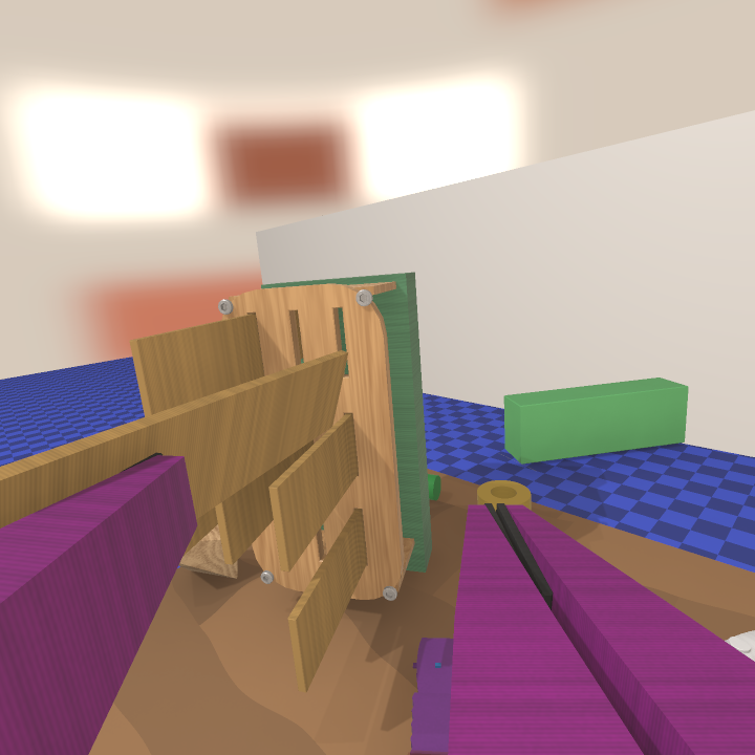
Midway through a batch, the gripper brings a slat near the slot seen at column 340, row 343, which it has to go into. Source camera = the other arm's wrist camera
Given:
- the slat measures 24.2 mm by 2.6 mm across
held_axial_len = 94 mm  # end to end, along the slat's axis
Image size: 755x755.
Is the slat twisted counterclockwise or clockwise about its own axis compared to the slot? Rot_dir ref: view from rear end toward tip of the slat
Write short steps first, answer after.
Across its tip, its midline runs from (329,424) to (344,351)
Matched to the slot, that would run from (340,427) to (333,349)
So it's rolled about 18° clockwise
So: clockwise

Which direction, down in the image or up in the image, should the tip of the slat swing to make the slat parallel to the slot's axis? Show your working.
Tip at (336,388)
50 mm back along its center line: (230,444)
If it were straight, that would be at (247,456)
The difference has a component of 10.1 px up in the image
At about 4.61 px/mm, that's 10.1 / 4.61 = 2.2 mm
Its rear end leans asin(2.2 / 50) = 3° that way, so its tip points down in the image
So: up

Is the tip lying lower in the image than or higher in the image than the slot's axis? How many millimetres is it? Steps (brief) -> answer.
Tip at (336,388), slot at (340,343)
Gap along the axis ≈ 24.8 mm
Pushed straight in, it lands at (362,370)
Its miss has a component of 25.4 px down in the image
Scale that way ≈ 2.74 px/mm
Offset = 25.4 / 2.74 = 9.3 mm
So: lower, 9.3 mm

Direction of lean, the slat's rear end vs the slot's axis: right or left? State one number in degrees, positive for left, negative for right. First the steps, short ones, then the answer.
Tip at (336,388)
50 mm back along its center line: (230,444)
If it were straight, that would be at (247,456)
The difference has a component of 16.7 px left
At about 4.39 px/mm, that's 16.7 / 4.39 = 3.8 mm
Its rear end leans asin(3.8 / 50) = 4° that way, so its tip points right
So: 4

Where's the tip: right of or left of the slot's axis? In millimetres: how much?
right, 7.8 mm

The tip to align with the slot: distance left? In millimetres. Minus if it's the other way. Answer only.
7.8

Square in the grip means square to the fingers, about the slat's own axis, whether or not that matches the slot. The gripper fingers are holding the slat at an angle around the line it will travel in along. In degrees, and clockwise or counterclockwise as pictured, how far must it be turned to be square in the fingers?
16 degrees, counterclockwise

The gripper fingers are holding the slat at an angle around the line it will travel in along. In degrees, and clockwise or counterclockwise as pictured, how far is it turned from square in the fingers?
16 degrees, clockwise
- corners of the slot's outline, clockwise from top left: (332,308), (341,307), (348,377), (339,377)
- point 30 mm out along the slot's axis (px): (305,361)
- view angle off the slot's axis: 23 deg
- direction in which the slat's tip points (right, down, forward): [0.35, -0.18, 0.92]
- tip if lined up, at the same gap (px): (312,357)
